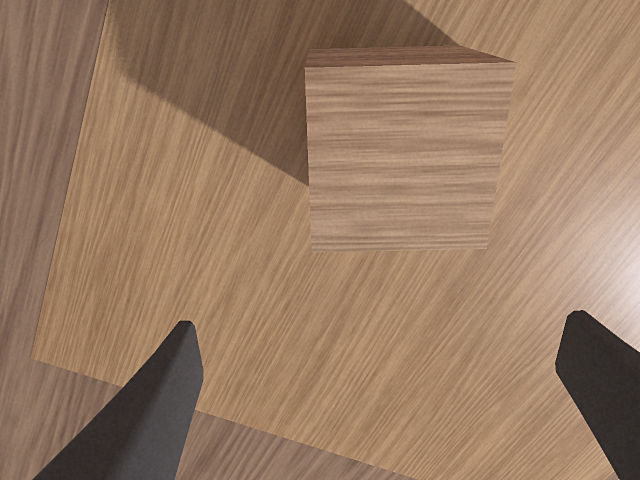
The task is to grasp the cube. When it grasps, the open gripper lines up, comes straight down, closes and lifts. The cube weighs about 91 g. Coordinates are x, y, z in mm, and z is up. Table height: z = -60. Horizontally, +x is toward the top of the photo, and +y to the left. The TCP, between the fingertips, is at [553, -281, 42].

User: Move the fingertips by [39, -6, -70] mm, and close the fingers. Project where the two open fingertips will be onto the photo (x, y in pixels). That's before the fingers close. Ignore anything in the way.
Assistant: [257, 98] and [503, 89]

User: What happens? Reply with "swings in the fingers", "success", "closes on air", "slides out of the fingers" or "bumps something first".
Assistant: success

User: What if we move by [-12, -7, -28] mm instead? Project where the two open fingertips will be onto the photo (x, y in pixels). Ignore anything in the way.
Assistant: [255, 316] and [529, 309]
